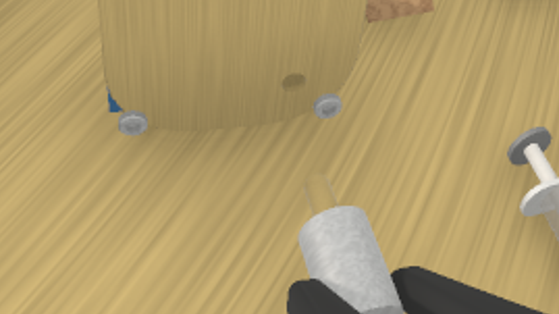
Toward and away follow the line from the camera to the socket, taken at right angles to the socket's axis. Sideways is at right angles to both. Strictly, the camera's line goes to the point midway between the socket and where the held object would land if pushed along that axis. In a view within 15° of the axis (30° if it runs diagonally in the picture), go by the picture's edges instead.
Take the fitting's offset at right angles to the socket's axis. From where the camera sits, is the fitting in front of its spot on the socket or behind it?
behind
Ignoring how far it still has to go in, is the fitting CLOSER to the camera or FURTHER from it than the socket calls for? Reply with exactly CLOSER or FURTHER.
FURTHER
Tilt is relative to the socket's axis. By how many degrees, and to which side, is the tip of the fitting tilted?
4° to the left
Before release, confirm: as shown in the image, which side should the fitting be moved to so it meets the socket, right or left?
Right
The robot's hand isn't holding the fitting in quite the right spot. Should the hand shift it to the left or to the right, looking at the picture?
It should shift it to the right.
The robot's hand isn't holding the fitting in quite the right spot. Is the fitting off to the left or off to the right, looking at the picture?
It's off to the left.
